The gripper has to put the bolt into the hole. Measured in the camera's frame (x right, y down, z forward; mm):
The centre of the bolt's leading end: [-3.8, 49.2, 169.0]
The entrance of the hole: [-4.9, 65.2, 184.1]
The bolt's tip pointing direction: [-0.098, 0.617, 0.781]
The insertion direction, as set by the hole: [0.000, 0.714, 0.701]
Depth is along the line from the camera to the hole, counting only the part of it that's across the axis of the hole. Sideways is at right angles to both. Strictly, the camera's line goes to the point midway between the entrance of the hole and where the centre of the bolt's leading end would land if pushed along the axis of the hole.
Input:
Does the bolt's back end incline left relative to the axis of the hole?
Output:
no
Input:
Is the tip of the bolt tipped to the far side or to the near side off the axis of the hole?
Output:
far side
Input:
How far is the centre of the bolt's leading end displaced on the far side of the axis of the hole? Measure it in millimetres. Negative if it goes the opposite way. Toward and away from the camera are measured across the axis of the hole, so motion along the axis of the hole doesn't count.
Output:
0.4
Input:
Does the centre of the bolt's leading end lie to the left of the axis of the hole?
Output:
no
